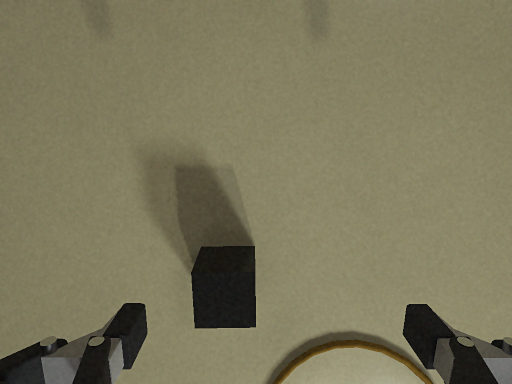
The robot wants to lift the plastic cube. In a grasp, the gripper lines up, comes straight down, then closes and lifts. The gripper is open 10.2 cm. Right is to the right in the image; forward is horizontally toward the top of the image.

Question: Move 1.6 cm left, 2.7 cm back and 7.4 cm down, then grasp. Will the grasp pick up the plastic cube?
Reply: Yes
